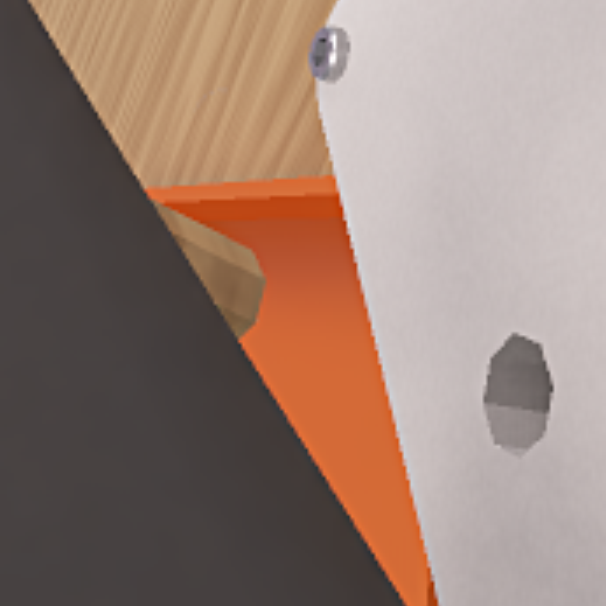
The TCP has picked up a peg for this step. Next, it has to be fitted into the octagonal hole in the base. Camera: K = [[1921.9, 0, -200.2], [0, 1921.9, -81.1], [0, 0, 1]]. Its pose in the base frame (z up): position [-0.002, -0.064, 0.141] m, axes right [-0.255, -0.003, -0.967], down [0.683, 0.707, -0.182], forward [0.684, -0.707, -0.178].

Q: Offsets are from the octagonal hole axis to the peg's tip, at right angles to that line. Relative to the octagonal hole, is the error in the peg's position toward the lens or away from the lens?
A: Away from the lens

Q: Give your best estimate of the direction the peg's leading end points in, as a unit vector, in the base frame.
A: [0.37, 0.01, -0.93]

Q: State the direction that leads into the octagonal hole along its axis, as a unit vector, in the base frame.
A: [0.00, 0.00, -1.00]

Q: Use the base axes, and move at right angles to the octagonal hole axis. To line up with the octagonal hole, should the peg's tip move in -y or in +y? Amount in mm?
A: +y, 3.4 mm

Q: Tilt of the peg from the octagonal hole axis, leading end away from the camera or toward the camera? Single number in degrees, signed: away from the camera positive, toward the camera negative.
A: 18

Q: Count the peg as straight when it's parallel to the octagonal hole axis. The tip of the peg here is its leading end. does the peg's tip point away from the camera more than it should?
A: yes

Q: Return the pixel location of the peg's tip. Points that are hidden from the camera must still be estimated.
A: (227, 301)

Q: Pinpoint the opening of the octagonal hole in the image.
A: (517, 394)

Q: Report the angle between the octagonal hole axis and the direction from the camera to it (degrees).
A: 58 degrees

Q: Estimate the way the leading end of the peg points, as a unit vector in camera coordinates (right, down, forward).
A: [0.80, 0.43, 0.41]

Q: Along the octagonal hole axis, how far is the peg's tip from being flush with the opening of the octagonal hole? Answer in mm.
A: 23.5 mm

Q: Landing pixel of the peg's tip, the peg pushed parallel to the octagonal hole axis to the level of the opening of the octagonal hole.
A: (514, 346)

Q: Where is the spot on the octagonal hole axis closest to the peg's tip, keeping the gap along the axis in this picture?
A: (227, 350)

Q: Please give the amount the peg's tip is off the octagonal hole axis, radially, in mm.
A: 3.6 mm
